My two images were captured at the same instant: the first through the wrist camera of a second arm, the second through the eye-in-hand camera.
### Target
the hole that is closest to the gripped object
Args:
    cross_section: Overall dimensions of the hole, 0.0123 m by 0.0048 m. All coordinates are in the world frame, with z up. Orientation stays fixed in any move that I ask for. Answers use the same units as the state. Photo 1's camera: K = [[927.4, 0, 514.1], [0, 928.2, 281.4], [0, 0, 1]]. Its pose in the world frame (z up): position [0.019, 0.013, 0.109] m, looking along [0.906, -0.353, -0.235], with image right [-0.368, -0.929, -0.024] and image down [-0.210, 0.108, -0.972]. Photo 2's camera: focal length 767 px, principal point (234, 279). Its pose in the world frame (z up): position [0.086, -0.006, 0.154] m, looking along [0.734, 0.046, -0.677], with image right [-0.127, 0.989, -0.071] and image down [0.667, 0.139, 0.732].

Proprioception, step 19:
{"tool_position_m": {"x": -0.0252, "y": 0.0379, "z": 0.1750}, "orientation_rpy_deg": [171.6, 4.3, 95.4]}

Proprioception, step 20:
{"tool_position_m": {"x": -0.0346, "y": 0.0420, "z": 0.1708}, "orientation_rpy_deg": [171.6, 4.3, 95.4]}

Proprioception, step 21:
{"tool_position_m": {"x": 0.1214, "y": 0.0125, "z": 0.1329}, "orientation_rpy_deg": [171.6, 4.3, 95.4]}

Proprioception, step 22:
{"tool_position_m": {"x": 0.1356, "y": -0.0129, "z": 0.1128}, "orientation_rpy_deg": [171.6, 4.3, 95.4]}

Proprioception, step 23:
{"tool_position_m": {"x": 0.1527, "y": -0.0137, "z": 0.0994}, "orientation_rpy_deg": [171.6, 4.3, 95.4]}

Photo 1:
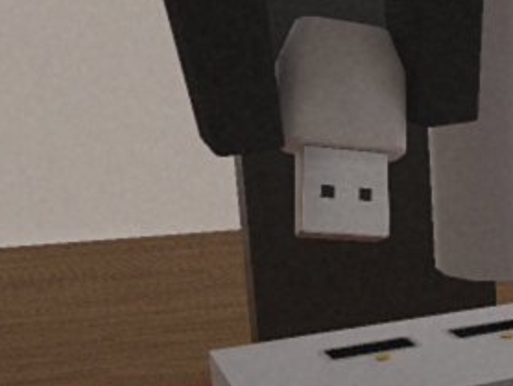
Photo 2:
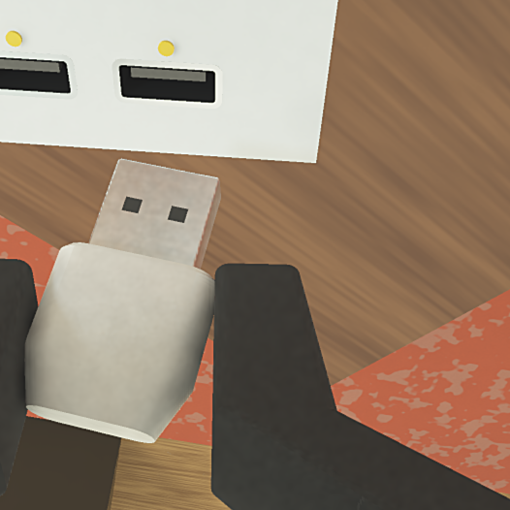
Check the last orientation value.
[171.6, 4.3, 95.4]

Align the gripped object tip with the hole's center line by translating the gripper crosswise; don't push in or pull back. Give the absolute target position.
{"x": 0.1509, "y": -0.0163, "z": 0.0994}

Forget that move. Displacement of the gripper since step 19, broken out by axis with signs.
{"x": 0.1779, "y": -0.0516, "z": -0.0756}
